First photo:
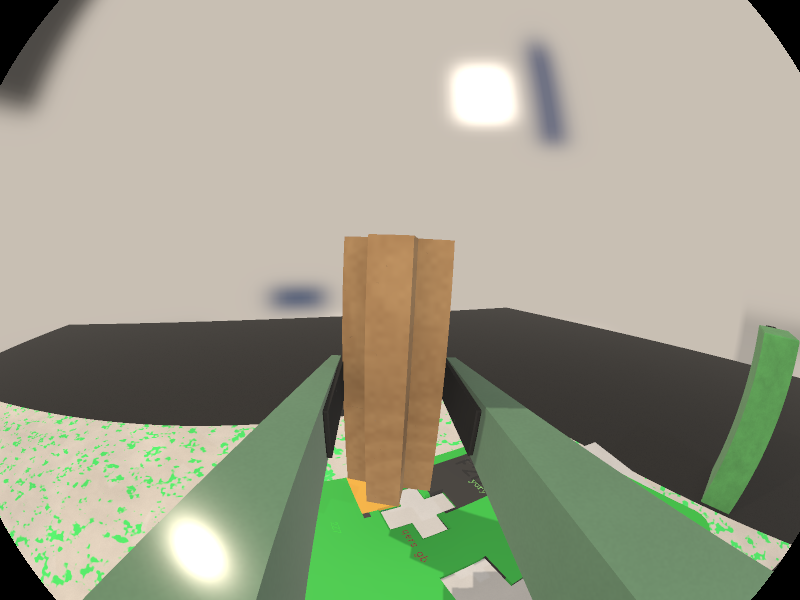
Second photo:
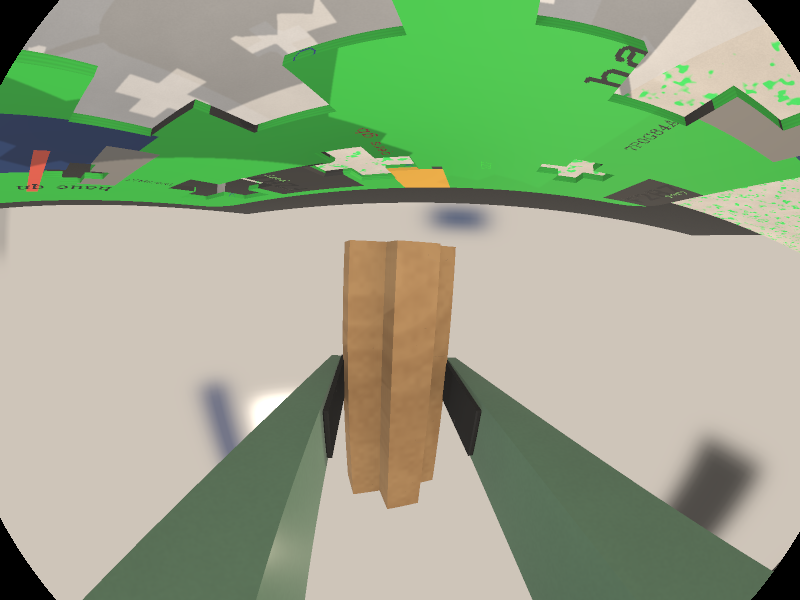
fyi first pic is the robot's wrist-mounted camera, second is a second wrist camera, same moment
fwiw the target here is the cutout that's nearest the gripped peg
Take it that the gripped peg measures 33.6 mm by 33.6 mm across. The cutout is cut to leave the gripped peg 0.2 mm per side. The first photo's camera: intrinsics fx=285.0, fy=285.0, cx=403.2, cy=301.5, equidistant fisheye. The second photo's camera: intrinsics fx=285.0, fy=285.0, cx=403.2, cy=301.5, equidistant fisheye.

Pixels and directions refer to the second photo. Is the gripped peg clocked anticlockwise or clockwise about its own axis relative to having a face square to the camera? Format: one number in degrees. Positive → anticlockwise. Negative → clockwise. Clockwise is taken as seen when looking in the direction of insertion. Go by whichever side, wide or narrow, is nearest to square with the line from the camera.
-18.0
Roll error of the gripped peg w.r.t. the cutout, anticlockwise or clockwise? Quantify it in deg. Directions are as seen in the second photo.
Clockwise, 32.8°
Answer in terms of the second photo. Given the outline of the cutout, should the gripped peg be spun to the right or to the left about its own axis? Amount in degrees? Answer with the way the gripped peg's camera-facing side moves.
Left, 32.8°
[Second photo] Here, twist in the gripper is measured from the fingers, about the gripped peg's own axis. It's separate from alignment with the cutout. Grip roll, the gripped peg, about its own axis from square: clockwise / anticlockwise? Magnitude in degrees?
Clockwise, 13.7°
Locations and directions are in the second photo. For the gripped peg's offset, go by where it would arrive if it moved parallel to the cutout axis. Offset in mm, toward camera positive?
1.9 mm
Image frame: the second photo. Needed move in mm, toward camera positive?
-1.9 mm
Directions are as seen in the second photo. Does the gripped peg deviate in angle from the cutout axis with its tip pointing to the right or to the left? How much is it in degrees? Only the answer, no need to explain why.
Right, 1.3°
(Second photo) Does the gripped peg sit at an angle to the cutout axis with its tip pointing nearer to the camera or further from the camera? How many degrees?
Further, 1.5°
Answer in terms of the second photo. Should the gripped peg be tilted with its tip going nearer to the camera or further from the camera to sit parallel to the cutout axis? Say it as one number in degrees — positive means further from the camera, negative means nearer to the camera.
-1.5
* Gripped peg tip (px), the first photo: [390, 475]
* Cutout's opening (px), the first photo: [418, 508]
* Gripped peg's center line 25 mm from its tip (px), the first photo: [392, 429]
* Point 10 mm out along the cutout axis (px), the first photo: [419, 495]
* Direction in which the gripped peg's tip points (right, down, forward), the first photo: [-0.05, 0.99, 0.15]
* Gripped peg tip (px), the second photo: [399, 243]
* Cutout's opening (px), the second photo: [361, 166]
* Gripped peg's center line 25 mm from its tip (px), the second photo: [396, 320]
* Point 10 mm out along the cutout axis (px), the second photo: [359, 195]
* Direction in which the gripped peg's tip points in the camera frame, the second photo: [0.05, -0.99, -0.15]
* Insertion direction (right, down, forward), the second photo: [0.03, -0.98, -0.18]
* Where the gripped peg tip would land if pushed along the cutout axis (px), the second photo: [402, 166]
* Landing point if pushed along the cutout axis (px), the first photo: [390, 512]
